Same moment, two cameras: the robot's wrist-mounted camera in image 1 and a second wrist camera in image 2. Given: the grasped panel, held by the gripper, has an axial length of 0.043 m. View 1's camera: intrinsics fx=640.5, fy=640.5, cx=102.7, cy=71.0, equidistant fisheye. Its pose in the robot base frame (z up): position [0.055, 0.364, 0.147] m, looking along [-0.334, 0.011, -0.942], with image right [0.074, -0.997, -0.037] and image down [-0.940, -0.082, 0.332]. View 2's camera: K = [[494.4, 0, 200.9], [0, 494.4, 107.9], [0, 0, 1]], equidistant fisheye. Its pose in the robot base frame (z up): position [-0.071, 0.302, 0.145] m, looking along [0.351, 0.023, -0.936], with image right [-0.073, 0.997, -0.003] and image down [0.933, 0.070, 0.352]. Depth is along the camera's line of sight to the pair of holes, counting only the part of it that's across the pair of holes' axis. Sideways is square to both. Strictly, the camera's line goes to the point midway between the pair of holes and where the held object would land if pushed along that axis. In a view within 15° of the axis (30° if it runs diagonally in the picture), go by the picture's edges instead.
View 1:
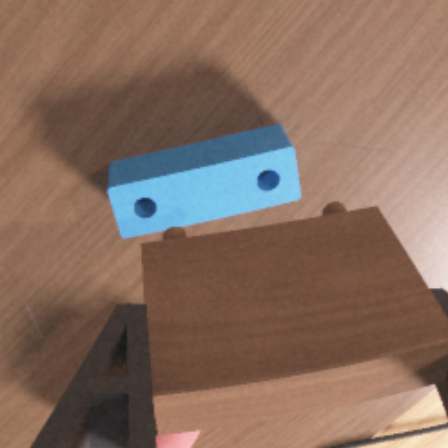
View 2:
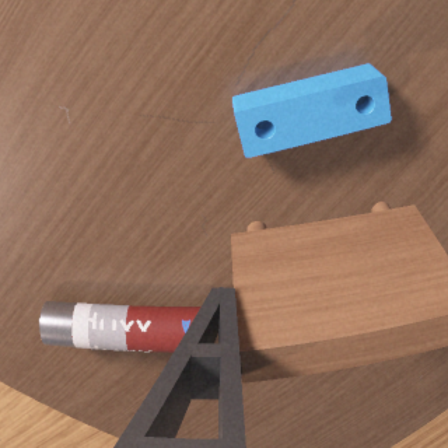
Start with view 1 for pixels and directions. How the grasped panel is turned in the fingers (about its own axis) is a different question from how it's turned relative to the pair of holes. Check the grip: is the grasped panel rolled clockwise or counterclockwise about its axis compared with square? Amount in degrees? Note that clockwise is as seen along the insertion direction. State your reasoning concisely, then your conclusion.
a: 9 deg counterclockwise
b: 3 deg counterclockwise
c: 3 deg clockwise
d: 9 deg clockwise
Across its leading end, its midline runs from x=162, y=236 to x=343, y=208
Square in the fingers, that would run from x=161, y=224 to x=342, y=220
So it's rolled about 9° counterclockwise
=> a
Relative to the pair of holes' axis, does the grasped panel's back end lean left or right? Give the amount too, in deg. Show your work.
Leading end at x=254, y=223
30 mm back along its center line: x=290, y=331
If it were straight, that would be at x=287, y=330
The difference has a component of 2.6 px right
At about 6.68 px/mm, that's 2.6 / 6.68 = 0.4 mm
Its back end leans asin(0.4 / 30) = 1° that way, so its leading end points left
=> right, 1 deg
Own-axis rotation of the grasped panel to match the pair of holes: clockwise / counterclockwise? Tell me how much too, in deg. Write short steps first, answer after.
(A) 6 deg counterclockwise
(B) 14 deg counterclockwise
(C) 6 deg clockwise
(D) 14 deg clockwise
Across its leading end, its midline runs from x=162, y=236 to x=343, y=208
Matched to the pair of holes, that would run from x=163, y=244 to x=343, y=200
So it's rolled about 6° clockwise
=> A
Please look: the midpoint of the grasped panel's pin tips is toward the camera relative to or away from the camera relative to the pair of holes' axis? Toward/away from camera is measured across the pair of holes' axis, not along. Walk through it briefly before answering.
View 1: leading end at x=254, y=223, pair of holes at x=206, y=194
View 2: leading end at x=319, y=218, pair of holes at x=315, y=117
Let g be the gap along the axis, d the offset away from view 1's camera, and s the offset to the right in view 1
s ≈ 8.4 mm
In view 1 it looks 7.3 mm out along the axis: 0.52 g + 0.85 d - 0.04 s = 7.3
In view 2 it looks 21.9 mm out along the axis: 0.42 g - 0.87 d - 0.23 s = 21.9
Solving: g = 33.2 mm, d = -11.3 mm
=> toward
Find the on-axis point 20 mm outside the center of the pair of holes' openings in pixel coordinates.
x=216, y=241
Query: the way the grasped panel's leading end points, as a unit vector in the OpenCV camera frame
[0.02, -0.34, 0.94]
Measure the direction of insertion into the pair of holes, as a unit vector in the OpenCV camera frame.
[0.04, -0.33, 0.94]
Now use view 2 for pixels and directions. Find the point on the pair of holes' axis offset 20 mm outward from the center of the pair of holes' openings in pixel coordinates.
x=332, y=146
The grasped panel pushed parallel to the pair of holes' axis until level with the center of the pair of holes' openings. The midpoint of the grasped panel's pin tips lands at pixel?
x=296, y=158
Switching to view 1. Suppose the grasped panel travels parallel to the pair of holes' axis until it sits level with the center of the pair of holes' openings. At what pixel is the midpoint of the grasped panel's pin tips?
x=230, y=146
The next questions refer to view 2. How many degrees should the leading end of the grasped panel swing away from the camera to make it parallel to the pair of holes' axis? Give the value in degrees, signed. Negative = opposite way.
-1
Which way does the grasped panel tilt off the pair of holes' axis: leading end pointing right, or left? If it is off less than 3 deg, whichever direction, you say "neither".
neither
